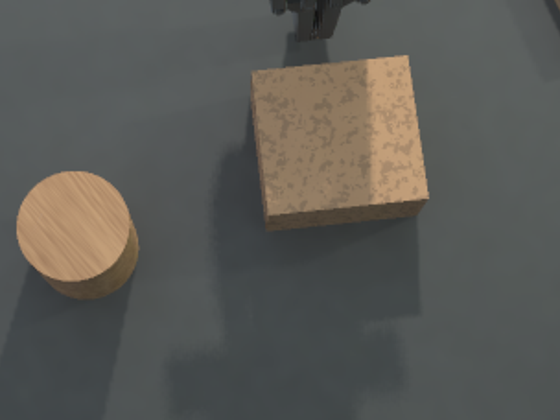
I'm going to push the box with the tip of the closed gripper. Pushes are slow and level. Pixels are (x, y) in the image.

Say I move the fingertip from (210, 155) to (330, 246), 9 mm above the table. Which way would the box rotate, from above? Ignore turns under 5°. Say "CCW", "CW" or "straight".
CCW

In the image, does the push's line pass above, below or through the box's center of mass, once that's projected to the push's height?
Below it
